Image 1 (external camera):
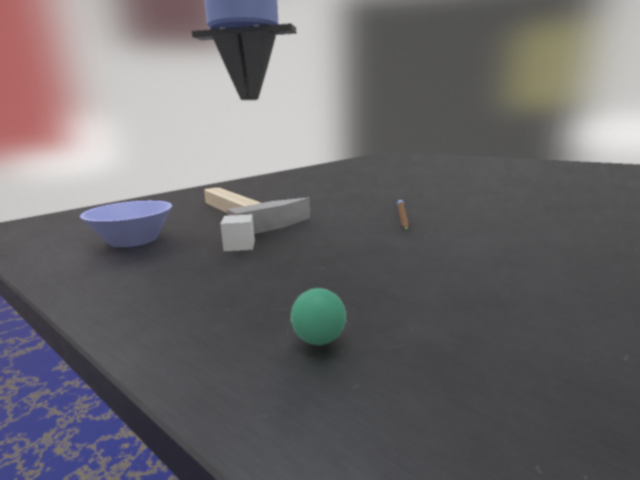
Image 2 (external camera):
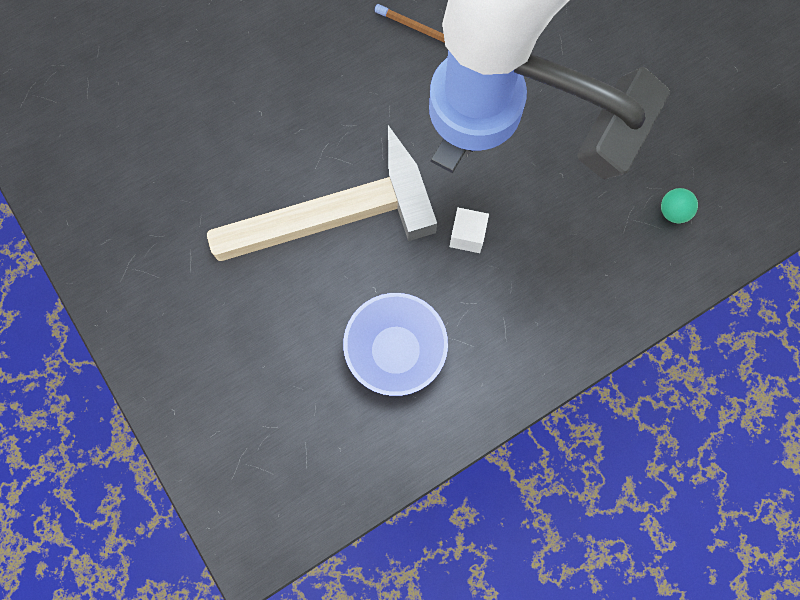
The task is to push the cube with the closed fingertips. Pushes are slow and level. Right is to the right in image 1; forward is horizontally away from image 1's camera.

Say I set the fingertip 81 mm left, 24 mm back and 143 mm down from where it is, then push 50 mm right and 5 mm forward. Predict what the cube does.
It slides along with almost no turn.
